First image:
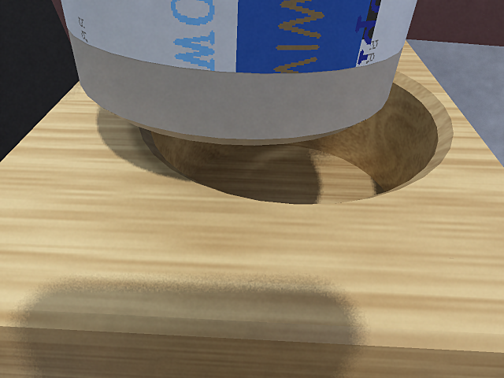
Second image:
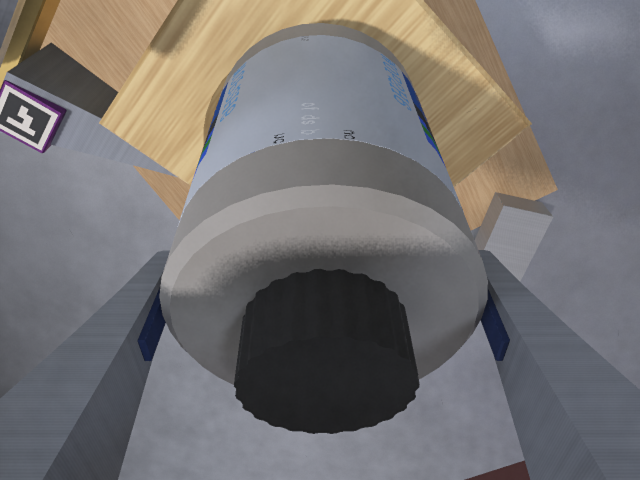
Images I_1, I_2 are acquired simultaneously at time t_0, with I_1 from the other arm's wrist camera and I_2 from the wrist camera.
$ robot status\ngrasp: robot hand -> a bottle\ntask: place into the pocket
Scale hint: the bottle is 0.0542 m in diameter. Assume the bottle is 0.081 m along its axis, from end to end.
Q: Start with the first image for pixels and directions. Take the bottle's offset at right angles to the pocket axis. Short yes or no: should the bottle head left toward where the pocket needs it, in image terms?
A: No

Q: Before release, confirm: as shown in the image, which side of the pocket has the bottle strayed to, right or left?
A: Left

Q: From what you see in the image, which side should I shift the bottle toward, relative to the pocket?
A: The right

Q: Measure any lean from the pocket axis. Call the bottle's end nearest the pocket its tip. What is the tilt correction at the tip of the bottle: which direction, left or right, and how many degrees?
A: Right, 3°

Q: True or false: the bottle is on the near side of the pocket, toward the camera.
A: True

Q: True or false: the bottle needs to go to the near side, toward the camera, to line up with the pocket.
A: False

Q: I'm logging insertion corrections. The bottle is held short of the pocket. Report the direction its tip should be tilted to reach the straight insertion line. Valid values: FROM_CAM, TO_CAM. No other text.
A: FROM_CAM

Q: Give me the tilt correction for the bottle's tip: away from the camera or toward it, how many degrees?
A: Away from the camera, 5°
